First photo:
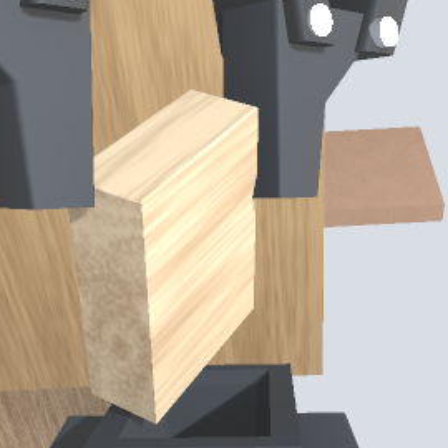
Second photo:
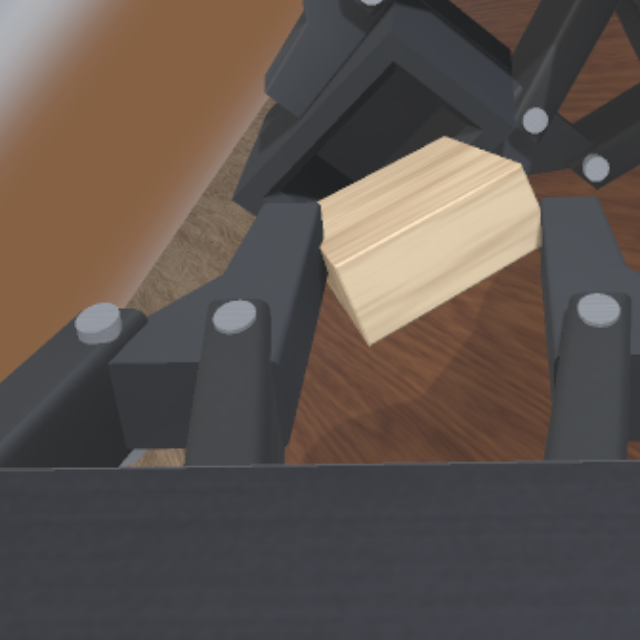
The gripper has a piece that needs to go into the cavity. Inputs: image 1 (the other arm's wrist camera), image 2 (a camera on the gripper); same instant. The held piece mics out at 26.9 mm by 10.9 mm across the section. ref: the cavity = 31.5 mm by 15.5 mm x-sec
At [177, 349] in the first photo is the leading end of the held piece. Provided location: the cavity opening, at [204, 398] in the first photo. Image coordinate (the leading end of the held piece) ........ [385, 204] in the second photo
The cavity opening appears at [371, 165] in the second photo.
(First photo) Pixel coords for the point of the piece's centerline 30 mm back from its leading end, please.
[170, 179]
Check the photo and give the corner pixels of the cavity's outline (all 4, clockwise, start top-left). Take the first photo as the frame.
[165, 373], [257, 372], [255, 431], [136, 433]
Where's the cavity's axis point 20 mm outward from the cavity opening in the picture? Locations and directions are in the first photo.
[201, 265]
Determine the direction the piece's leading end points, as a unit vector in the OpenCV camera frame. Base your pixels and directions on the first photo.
[-0.02, 0.84, 0.54]
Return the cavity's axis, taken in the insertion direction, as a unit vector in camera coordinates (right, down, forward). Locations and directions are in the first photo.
[0.02, 1.00, 0.01]
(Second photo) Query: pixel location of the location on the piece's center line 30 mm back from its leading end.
[435, 242]
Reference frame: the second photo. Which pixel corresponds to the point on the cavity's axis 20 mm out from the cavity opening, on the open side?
[356, 242]
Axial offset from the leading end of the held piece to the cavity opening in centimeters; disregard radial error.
0.75 cm
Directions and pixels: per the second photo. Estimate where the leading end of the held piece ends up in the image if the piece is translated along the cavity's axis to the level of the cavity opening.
[389, 177]
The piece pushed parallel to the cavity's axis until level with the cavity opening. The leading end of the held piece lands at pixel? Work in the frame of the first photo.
[178, 399]
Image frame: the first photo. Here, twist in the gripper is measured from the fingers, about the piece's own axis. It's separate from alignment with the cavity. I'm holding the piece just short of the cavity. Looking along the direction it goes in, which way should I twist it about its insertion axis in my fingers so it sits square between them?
Clockwise
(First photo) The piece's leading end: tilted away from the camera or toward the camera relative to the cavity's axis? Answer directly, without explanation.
Away
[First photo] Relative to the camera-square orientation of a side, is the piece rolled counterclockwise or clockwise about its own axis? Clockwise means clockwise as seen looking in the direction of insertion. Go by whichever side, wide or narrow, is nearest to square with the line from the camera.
Clockwise
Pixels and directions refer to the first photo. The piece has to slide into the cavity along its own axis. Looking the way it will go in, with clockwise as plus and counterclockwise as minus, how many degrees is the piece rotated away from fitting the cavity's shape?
+28°
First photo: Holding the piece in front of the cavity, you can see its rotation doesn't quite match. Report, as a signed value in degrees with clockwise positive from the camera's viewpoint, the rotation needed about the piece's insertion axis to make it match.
-28 degrees
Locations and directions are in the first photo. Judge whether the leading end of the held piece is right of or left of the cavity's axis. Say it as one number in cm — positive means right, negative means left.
-0.38
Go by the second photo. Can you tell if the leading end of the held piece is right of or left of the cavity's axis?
Right
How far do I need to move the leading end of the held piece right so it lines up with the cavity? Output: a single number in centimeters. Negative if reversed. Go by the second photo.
-0.34
